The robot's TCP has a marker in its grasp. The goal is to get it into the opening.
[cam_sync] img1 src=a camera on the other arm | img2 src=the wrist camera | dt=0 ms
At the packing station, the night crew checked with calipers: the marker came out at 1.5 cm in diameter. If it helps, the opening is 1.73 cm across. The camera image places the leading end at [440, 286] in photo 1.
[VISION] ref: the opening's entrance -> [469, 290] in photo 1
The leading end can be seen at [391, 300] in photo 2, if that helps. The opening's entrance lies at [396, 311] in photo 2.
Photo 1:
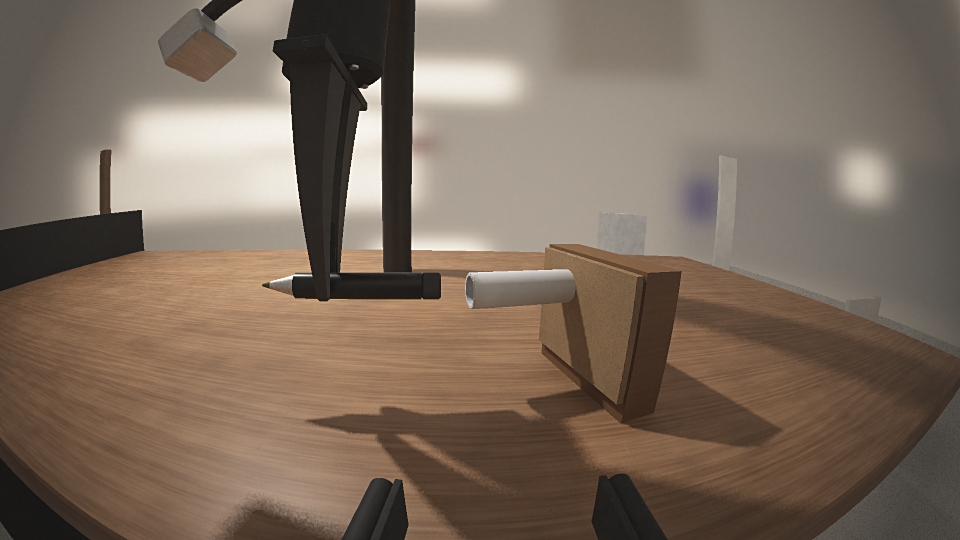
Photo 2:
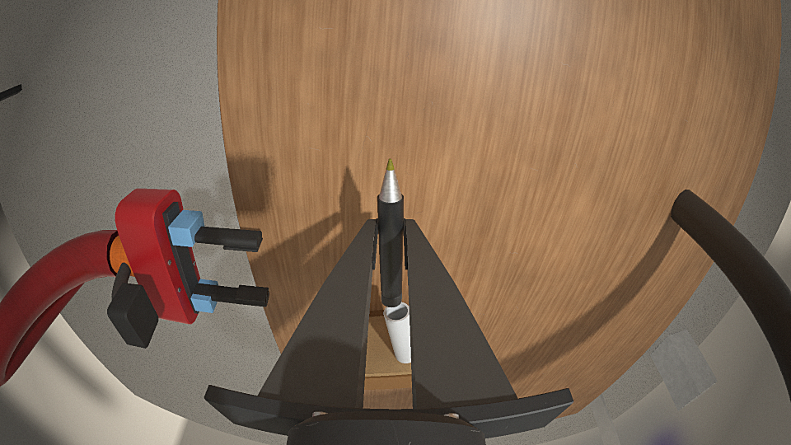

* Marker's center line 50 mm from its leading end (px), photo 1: [352, 285]
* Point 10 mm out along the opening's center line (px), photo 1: [452, 291]
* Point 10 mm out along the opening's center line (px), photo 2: [395, 303]
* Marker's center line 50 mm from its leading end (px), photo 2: [390, 246]
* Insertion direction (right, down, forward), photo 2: [0.14, 0.83, 0.53]
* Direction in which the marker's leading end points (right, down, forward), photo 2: [0.00, 0.84, 0.54]
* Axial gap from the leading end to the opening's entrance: 17.4 mm
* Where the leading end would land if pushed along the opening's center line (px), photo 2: [394, 315]
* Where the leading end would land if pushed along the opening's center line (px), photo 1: [470, 284]
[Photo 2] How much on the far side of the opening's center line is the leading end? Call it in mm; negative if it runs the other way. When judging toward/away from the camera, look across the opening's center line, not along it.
-3.7
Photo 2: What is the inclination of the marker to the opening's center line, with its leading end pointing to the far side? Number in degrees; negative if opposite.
1.5
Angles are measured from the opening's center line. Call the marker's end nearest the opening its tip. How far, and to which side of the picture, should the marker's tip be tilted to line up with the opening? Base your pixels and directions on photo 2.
8.1° to the right
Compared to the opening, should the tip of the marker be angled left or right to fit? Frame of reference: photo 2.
Right.
